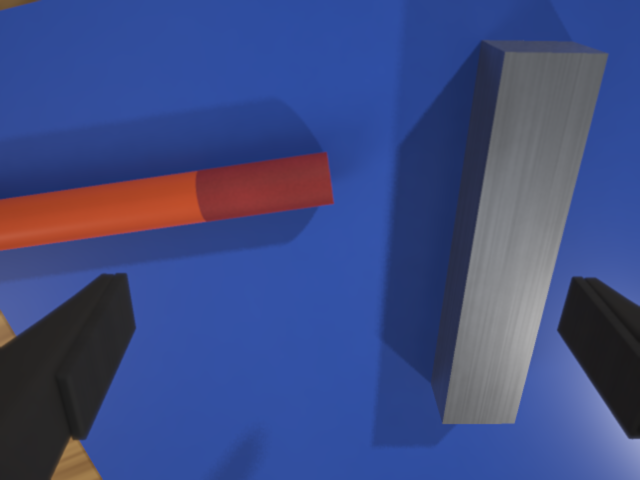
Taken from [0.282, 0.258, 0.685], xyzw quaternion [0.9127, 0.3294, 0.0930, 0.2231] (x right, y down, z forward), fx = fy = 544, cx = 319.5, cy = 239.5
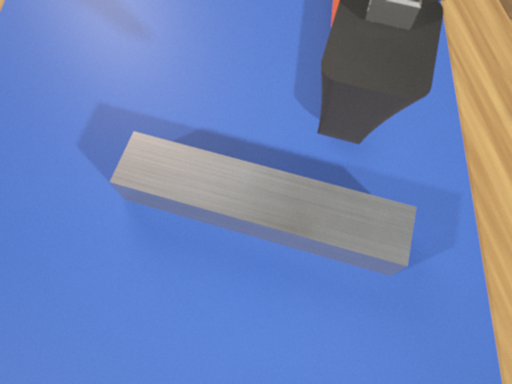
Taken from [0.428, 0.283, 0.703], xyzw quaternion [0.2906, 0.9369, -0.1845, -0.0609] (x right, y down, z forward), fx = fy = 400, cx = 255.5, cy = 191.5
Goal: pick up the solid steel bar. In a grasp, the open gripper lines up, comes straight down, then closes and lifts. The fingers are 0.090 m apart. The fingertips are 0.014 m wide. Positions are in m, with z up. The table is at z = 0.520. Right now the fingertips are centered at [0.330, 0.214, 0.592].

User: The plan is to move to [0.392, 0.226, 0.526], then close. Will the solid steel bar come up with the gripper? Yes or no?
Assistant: Yes
